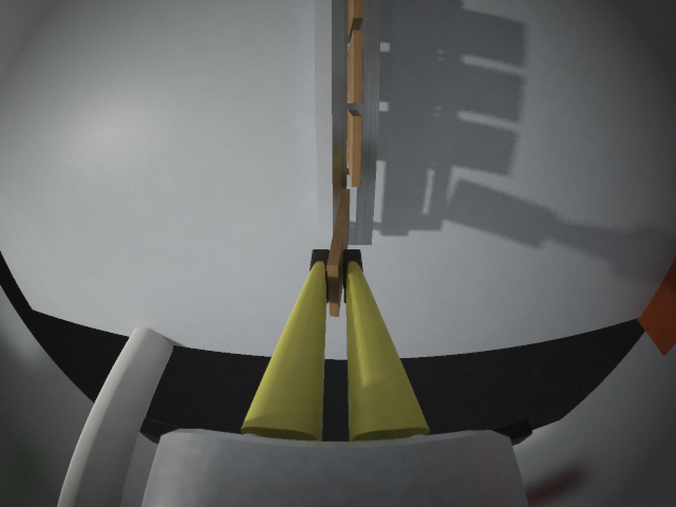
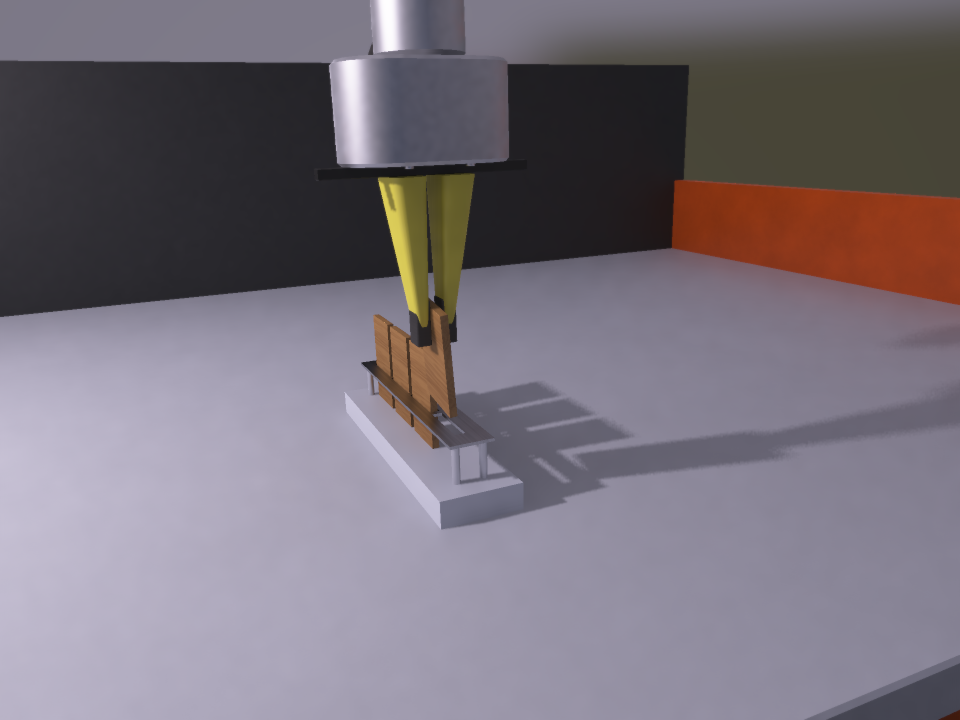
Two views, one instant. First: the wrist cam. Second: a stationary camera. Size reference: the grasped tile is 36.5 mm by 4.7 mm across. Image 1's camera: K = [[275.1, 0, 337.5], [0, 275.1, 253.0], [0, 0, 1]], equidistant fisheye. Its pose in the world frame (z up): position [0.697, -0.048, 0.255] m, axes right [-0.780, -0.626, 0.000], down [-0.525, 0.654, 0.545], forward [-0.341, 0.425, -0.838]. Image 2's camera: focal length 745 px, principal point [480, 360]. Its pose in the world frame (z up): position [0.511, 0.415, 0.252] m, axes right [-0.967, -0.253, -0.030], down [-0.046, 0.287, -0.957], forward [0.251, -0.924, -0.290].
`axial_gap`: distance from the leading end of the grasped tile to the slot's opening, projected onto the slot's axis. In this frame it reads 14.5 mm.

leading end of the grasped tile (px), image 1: [345, 213]
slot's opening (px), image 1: [351, 202]
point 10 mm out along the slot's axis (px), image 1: [352, 207]
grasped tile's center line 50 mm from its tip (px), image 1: [337, 269]
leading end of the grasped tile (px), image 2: [442, 403]
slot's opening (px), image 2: [448, 423]
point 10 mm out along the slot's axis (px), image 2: [447, 408]
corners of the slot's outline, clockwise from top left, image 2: [432, 414], [442, 412], [465, 432], [454, 435]
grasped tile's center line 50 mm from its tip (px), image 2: [434, 330]
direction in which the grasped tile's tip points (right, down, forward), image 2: [0.07, 0.89, 0.46]
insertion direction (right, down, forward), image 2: [0.03, 0.96, 0.29]
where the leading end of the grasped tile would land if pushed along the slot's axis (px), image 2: [443, 425]
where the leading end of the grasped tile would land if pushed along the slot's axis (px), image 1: [345, 205]
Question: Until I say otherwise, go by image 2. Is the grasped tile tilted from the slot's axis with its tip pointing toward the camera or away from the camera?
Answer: away
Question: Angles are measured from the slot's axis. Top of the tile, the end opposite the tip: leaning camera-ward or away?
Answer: Camera-ward
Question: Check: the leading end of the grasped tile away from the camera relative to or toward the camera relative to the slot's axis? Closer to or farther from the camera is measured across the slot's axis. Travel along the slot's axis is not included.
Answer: toward
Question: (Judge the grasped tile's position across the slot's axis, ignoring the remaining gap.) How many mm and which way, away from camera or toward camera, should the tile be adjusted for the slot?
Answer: 3.6 mm away from the camera.
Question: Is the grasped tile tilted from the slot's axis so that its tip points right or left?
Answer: right
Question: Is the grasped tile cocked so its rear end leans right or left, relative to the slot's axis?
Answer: left
